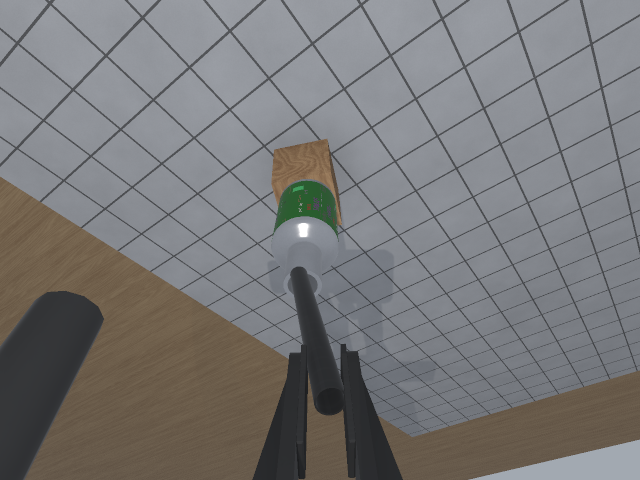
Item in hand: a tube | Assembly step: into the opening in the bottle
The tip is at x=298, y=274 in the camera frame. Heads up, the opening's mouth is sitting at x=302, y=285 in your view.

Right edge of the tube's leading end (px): x=307, y=274
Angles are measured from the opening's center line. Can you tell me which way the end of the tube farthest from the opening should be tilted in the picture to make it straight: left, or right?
Left
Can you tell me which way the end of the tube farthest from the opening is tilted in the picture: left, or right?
Right
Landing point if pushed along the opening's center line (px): x=299, y=265
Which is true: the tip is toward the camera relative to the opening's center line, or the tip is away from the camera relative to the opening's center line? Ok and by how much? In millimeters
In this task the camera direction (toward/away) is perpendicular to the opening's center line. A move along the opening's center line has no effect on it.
14.6 mm toward
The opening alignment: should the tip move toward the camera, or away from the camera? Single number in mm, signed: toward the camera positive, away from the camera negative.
-14.6
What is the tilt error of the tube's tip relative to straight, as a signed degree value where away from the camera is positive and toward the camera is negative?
+18°
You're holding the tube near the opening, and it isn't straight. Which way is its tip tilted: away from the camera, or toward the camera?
away
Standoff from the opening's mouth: 9.2 mm
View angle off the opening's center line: 38°
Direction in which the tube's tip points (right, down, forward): [-0.13, -0.24, 0.96]
